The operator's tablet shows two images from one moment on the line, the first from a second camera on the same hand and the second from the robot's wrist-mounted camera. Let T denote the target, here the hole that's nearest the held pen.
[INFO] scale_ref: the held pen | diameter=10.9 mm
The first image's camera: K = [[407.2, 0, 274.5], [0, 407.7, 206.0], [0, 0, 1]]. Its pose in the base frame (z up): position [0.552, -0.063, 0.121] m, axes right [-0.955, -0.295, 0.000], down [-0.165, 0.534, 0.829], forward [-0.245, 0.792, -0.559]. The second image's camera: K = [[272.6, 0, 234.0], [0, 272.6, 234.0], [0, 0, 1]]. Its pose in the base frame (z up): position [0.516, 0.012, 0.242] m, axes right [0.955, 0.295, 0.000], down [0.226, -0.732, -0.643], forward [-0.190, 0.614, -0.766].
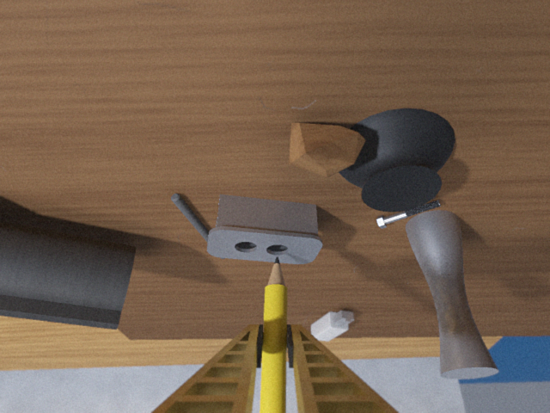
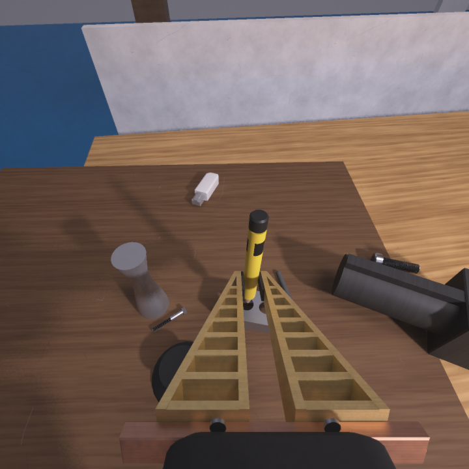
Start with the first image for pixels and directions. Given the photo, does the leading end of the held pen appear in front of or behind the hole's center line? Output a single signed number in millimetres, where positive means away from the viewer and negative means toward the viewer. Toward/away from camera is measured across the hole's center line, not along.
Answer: -2.0
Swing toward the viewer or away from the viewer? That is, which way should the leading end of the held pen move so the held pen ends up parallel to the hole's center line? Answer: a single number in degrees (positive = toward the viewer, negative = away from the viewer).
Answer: -1.5
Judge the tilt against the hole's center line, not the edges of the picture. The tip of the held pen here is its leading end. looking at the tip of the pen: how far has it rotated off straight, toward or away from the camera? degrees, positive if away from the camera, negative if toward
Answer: -1.5°
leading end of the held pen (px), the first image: (277,257)
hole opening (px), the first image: (277,250)
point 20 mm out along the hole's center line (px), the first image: (277,286)
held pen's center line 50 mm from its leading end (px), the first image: (274,360)
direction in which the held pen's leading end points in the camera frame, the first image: [0.03, -0.84, 0.54]
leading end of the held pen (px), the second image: (247,303)
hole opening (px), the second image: (246,304)
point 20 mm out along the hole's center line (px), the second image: (247,293)
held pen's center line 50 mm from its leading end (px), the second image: (251,270)
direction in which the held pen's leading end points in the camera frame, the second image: [-0.03, 0.66, 0.75]
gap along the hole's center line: 5.1 mm
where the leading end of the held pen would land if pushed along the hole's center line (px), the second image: (247,306)
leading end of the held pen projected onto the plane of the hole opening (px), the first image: (277,248)
